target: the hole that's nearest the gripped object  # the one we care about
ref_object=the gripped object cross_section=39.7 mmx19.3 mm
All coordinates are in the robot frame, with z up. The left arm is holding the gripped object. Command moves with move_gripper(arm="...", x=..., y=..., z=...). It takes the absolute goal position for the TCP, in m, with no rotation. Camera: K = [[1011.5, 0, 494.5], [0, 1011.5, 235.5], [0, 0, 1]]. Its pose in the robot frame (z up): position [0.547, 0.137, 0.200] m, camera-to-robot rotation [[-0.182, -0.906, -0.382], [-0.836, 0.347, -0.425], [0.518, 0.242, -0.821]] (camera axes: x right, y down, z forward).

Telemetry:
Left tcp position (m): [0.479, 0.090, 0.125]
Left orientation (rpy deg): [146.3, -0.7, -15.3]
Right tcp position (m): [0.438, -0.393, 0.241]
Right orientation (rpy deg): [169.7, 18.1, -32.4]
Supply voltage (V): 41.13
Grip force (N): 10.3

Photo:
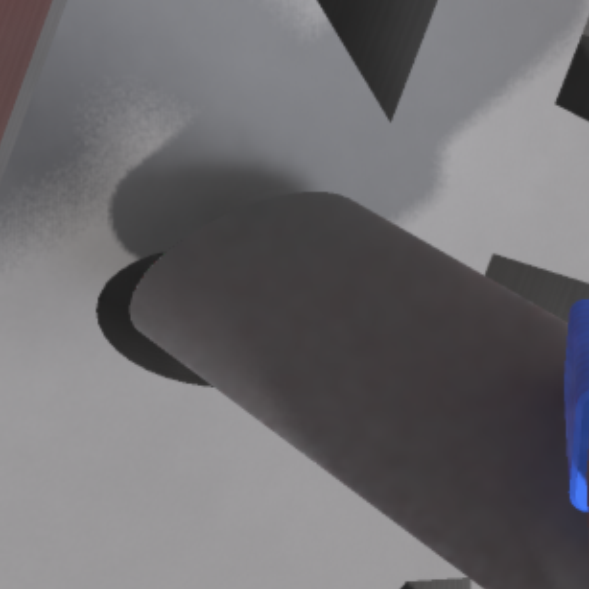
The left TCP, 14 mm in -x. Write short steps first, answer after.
Now at [0.479, 0.090, 0.125]
Move by [-0.014, 0.000, 0.000]
x: 0.479 - 0.014 = 0.465
y: 0.090 + 0.000 = 0.090
z: 0.125 + 0.000 = 0.125
Answer: move_gripper(arm="left", x=0.465, y=0.090, z=0.125)
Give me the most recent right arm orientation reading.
[169.7, 18.1, -32.4]
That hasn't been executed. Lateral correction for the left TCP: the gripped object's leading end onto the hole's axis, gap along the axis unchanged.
move_gripper(arm="left", x=0.467, y=0.092, z=0.124)
